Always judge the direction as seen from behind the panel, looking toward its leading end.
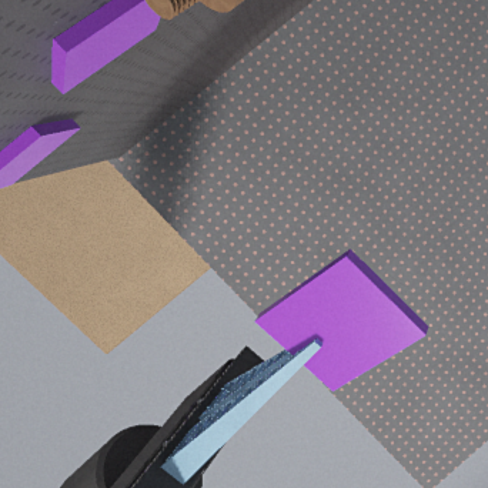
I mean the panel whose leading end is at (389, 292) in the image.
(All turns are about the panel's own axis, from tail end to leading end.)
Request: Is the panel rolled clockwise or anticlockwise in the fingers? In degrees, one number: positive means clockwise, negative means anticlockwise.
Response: 5
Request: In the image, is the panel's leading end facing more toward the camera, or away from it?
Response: toward
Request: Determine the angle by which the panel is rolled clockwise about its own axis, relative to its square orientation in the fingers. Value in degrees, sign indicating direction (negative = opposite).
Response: 5
